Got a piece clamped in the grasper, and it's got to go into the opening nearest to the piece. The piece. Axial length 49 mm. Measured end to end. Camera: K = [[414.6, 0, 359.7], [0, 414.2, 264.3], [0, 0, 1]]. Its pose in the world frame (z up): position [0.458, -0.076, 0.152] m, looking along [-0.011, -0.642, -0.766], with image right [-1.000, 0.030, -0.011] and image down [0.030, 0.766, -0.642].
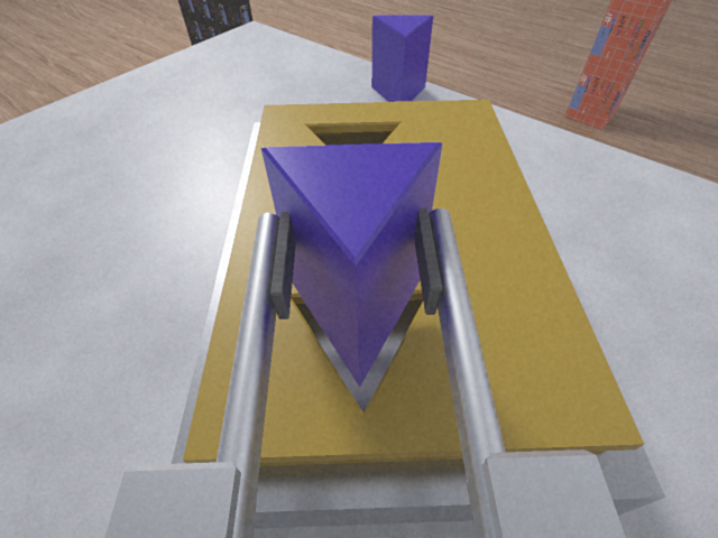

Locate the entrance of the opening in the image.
(360, 327)
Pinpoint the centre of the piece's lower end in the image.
(357, 312)
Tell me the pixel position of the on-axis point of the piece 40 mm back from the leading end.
(354, 211)
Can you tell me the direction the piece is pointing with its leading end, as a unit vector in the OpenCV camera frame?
[0.01, 0.64, 0.77]
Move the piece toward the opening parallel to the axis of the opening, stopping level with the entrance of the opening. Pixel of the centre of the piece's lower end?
(358, 328)
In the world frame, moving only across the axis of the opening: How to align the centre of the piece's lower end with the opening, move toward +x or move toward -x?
-x
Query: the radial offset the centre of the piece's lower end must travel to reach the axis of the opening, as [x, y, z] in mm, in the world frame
[-0.7, -0.1, 0.0]
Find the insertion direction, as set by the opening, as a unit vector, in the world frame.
[0.00, 0.00, -1.00]
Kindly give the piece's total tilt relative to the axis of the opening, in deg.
0 degrees
